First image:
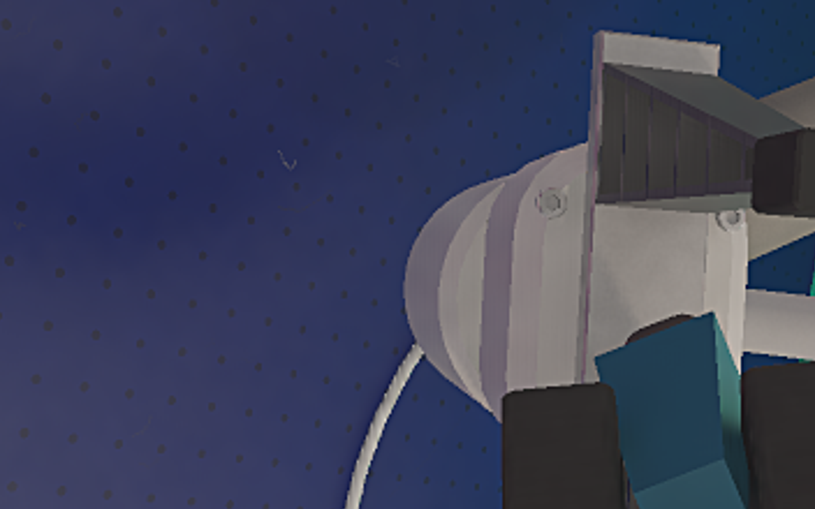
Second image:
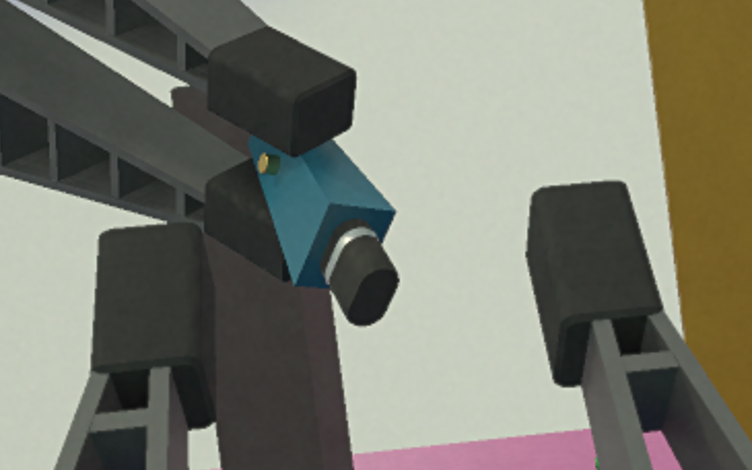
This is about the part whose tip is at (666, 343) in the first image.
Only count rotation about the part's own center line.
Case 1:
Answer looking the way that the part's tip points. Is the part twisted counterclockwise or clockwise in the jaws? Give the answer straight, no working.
counterclockwise
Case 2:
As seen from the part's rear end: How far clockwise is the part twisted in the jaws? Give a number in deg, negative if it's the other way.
-17
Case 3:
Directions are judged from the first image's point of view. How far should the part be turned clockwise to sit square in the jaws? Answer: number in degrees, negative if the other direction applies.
17
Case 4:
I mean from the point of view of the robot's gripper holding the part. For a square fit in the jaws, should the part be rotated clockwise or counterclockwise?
clockwise
